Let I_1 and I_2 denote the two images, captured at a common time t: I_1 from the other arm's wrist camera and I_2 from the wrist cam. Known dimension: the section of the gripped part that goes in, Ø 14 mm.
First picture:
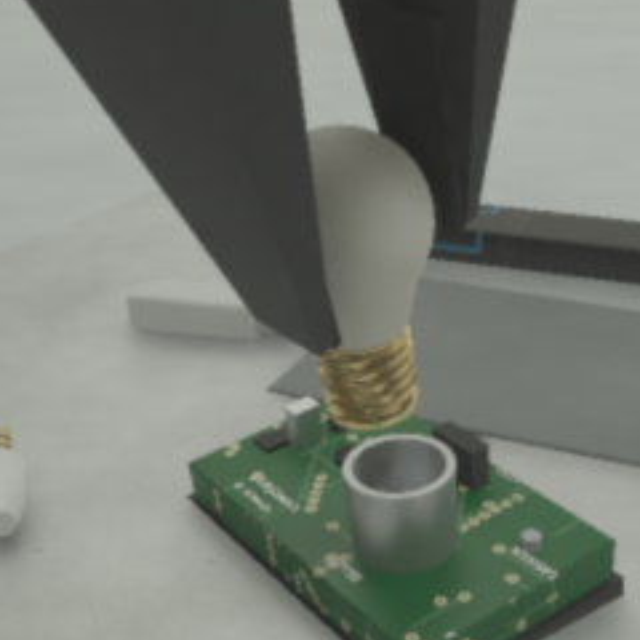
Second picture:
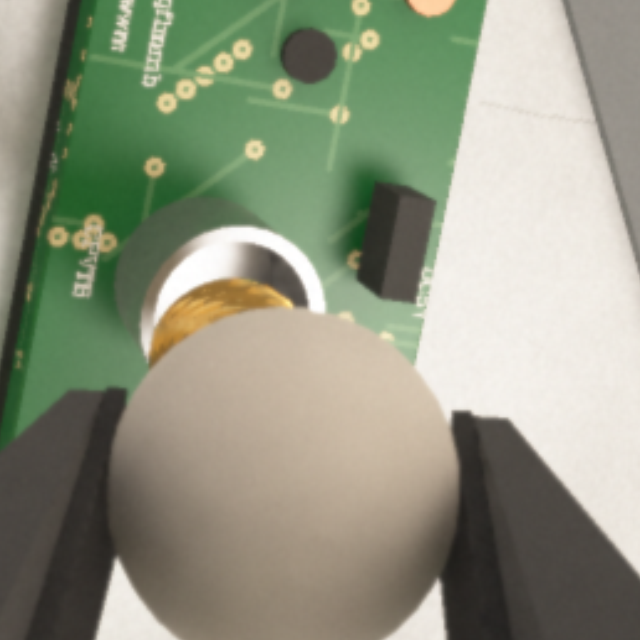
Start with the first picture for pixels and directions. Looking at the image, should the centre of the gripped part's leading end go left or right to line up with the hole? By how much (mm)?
3 mm right

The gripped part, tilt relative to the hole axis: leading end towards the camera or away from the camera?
away

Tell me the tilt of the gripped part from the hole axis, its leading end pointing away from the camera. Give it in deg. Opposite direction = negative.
5

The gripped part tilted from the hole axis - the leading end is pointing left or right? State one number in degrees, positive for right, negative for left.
3

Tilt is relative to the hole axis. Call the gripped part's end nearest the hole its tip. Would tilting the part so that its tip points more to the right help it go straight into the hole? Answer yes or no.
no

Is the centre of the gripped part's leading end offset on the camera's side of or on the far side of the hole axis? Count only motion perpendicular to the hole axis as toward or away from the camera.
camera's side

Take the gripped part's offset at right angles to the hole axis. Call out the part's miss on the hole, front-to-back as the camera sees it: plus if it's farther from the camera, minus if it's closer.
-2 mm
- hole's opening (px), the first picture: (399, 464)
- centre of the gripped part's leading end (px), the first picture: (372, 403)
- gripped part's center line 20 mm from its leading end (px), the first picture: (352, 285)
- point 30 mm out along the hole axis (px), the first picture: (385, 288)
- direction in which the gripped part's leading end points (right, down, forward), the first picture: [0.11, 0.73, 0.67]
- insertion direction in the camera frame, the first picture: [0.06, 0.79, 0.61]
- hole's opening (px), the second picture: (233, 319)
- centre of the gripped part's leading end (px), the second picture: (226, 352)
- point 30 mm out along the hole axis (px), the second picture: (326, 425)
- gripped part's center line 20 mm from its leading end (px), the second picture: (262, 436)
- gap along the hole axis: 13 mm
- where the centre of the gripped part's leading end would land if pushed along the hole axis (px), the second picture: (195, 313)
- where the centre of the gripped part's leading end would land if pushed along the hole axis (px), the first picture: (379, 473)

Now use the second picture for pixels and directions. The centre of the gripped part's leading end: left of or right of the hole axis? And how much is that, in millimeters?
4 mm left

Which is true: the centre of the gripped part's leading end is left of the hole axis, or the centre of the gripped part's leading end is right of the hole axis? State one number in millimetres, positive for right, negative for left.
-4

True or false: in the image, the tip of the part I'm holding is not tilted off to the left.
True

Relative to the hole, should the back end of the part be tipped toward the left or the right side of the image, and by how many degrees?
Toward the right side, 6 degrees
